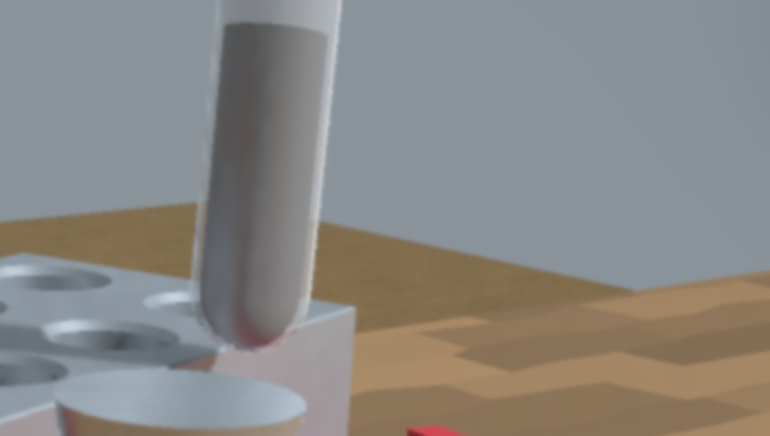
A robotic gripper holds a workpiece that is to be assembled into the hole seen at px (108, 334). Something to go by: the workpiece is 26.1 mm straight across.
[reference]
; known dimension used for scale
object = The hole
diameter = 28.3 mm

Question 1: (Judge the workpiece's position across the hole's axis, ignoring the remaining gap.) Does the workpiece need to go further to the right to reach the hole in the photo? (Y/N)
N
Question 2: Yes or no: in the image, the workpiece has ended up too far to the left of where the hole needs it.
No
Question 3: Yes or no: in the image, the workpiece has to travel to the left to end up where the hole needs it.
Yes
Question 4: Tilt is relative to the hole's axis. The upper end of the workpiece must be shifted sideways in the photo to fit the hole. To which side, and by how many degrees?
Left, 2°
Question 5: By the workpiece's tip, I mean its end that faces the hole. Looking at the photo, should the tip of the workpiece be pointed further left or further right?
It should be pointed further right.
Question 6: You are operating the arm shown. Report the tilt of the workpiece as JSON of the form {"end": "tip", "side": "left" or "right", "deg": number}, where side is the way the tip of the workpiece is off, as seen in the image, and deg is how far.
{"end": "tip", "side": "left", "deg": 2}
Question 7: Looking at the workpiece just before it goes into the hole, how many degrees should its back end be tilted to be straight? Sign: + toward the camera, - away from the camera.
-2°
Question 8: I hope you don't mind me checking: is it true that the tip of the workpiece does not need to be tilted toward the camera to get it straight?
No
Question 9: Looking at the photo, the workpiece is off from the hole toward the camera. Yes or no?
Yes
